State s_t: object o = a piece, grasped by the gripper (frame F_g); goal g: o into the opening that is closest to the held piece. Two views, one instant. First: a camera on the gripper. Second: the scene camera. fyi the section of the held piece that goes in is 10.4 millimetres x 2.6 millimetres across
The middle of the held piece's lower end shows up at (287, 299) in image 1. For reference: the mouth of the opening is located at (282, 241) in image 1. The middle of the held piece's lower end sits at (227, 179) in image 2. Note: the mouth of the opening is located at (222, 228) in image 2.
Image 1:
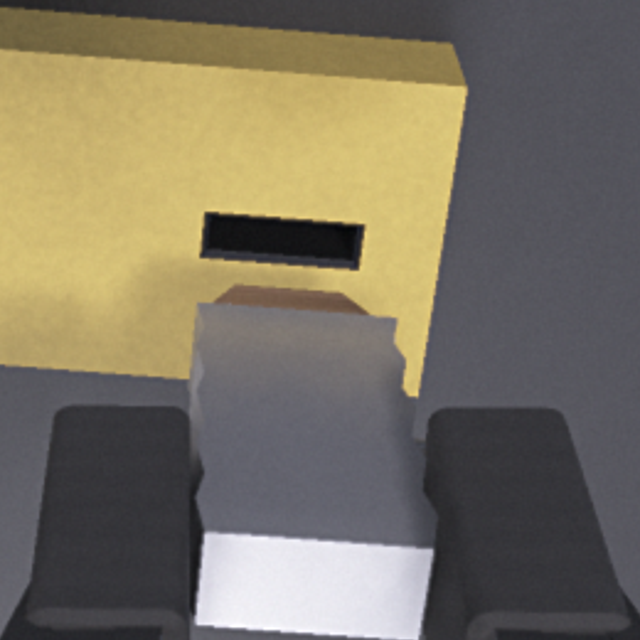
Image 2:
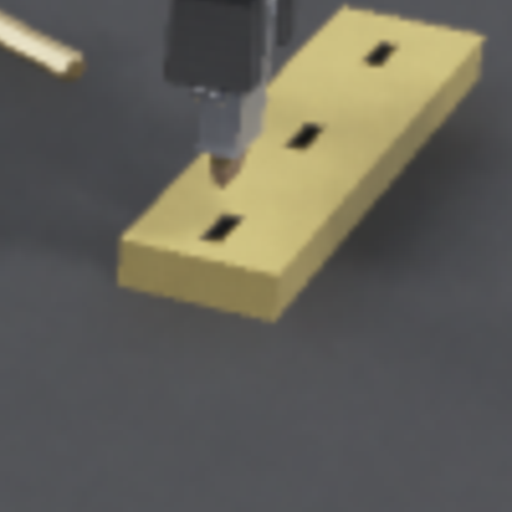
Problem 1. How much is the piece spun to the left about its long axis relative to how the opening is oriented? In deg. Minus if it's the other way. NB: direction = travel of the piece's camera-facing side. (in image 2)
0

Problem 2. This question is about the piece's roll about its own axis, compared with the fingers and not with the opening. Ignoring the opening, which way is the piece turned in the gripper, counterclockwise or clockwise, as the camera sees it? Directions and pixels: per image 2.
It's turned clockwise in the gripper.

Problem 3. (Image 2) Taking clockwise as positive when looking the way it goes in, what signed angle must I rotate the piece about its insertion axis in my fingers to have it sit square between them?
-5°

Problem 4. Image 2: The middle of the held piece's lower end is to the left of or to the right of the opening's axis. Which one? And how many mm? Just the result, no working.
0 mm

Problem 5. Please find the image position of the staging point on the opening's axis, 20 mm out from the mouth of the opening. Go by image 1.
(295, 399)

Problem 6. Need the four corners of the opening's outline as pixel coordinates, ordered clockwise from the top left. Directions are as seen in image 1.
(210, 217), (358, 229), (353, 264), (207, 252)

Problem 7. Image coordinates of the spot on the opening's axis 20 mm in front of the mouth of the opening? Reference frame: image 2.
(233, 109)

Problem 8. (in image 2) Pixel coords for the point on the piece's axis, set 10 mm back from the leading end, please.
(233, 119)

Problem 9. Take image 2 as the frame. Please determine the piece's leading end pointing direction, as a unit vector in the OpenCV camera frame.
[-0.05, 0.88, 0.48]

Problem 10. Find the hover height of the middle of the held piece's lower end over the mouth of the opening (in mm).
8 mm

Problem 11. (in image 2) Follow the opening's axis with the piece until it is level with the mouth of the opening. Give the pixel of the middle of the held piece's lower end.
(222, 228)

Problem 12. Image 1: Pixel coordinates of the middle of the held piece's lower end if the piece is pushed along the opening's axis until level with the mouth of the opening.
(282, 240)
